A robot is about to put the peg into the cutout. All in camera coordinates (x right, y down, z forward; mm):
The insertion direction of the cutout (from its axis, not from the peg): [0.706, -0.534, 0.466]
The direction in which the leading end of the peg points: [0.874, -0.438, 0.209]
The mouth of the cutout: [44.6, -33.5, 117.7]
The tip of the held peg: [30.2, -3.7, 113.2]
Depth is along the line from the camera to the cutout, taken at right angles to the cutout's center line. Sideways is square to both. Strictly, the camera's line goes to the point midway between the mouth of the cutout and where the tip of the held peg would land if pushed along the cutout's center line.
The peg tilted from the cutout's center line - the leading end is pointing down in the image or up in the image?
Down
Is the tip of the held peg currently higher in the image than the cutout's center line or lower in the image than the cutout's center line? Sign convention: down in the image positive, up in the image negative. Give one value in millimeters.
14.1
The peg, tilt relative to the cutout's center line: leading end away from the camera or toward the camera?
Toward
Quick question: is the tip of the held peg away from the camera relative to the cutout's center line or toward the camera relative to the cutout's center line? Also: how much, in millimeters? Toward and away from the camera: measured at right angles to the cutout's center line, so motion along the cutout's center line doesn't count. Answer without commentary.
Away, 11.1 mm
